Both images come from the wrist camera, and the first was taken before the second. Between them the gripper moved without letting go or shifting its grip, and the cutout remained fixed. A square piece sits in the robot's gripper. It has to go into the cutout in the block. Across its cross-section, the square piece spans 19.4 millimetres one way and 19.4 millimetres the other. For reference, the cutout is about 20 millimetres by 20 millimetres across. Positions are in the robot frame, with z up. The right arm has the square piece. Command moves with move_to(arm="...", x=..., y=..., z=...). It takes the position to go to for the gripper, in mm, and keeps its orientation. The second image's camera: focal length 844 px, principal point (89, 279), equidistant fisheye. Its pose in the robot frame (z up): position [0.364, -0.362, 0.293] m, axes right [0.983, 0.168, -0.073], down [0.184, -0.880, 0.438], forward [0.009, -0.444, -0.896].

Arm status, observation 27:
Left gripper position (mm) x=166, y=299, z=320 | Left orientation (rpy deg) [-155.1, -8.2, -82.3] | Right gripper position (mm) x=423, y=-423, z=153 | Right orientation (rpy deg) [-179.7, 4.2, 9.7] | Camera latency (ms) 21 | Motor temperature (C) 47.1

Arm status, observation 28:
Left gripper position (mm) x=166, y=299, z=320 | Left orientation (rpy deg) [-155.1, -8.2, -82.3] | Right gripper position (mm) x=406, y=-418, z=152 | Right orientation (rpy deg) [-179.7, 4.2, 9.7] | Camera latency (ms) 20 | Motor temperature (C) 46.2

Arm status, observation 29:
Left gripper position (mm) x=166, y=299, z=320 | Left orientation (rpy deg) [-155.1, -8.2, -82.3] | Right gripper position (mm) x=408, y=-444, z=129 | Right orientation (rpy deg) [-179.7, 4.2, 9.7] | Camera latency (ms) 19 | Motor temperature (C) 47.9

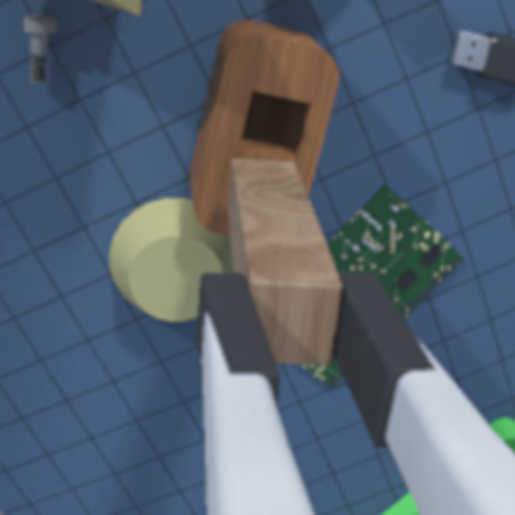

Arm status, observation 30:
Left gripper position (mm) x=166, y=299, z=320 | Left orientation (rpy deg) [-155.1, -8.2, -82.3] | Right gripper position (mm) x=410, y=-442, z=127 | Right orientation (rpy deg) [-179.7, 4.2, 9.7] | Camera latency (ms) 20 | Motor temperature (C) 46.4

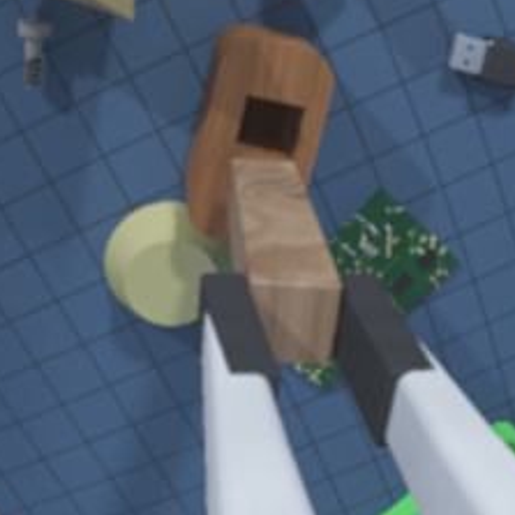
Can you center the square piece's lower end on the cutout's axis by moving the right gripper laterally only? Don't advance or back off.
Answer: move_to(arm="right", x=410, y=-426, z=127)

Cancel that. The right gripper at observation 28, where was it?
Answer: x=406, y=-418, z=152
